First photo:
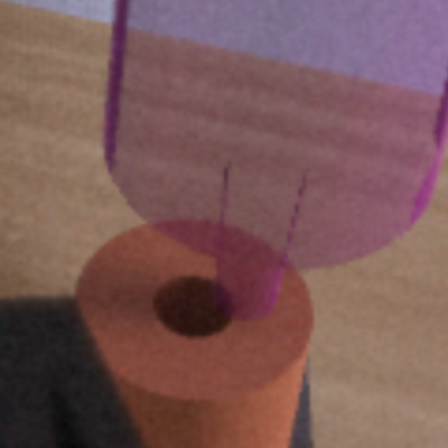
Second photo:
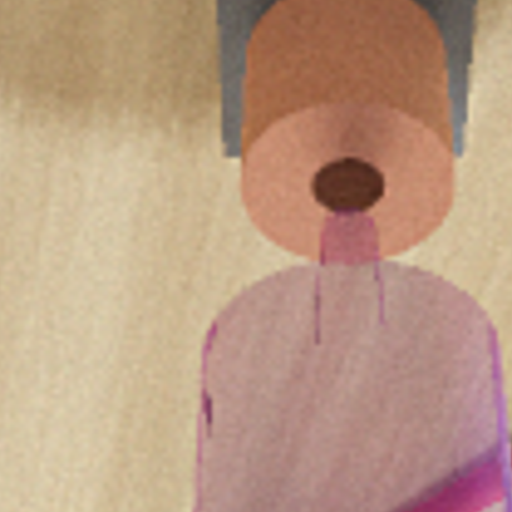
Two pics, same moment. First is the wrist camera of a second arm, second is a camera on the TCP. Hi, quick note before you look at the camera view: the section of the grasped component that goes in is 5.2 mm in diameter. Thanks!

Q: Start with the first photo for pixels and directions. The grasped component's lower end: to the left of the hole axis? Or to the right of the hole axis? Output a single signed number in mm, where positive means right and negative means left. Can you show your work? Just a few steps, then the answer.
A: Leading end at [244, 297], hole at [193, 306]
Gap along the axis ≈ 1.1 mm
Pushed straight in, it lands at [242, 308]
Its miss has a component of 48.6 px right
Scale that way ≈ 14.53 px/mm
Offset = 48.6 / 14.53 = 3.3 mm
Answer: 3.3

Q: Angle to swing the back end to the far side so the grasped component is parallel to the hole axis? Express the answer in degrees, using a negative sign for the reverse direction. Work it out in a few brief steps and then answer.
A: Leading end at [244, 297]
20 mm back along its center line: [280, 87]
If it were straight, that would be at [280, 87]
The difference has a component of 0.0 px to the far side
At about 11.03 px/mm, that's 0.0 / 11.03 = 0.0 mm
Its back end leans asin(0.0 / 20) = 0° that way
Answer: 0
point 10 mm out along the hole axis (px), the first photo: [208, 207]
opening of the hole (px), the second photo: [348, 186]
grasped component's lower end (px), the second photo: [348, 228]
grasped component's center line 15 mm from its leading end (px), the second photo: [351, 368]
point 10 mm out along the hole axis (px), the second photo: [350, 275]
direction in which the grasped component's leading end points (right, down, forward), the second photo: [-0.03, -0.83, 0.55]
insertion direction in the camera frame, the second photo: [-0.03, -0.83, 0.55]
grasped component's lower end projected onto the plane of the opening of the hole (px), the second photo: [348, 219]
